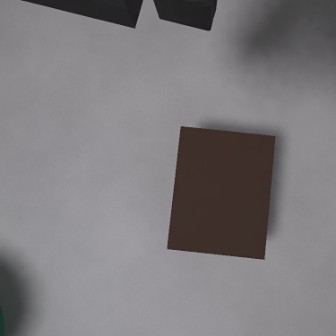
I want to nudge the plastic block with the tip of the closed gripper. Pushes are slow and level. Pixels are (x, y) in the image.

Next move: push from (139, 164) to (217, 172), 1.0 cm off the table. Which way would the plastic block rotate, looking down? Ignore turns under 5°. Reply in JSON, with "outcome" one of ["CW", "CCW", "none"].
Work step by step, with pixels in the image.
In the image, it goes mostly right.
The center of mass is at (219, 192).
The push's line passes above the center of mass.
Pushing right, above the center of mass, turns it clockwise.
Answer: {"outcome": "CW"}
